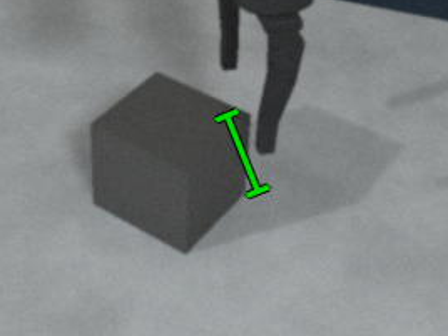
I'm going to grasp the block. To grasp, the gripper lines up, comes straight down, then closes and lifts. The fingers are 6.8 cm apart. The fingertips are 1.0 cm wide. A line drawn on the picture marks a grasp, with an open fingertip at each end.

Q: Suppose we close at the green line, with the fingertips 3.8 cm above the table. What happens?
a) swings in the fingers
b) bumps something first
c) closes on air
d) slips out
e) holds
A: d
